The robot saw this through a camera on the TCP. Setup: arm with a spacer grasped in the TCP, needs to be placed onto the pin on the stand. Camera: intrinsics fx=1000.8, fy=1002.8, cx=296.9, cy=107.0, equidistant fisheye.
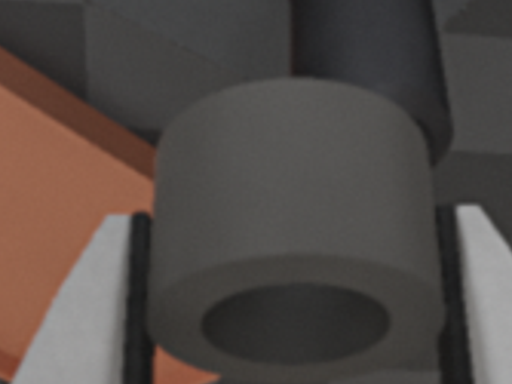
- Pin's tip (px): [373, 153]
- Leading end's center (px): [291, 162]
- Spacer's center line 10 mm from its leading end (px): [293, 244]
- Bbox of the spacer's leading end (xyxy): [157, 76, 426, 232]
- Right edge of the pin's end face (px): [437, 149]
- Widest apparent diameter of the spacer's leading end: 269 px
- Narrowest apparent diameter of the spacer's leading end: 156 px
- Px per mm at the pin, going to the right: 9.3
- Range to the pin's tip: 10.8 cm
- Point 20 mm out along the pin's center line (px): [386, 314]
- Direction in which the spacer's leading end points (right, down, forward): [-0.03, -0.79, 0.61]
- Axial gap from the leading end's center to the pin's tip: 1.3 mm
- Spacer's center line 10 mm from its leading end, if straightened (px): [292, 240]
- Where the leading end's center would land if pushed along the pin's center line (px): [291, 153]
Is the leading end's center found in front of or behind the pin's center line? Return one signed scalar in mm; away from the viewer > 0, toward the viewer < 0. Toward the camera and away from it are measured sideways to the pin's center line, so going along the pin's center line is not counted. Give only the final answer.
-0.7
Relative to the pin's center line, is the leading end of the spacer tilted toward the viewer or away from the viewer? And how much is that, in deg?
4.7 degrees toward
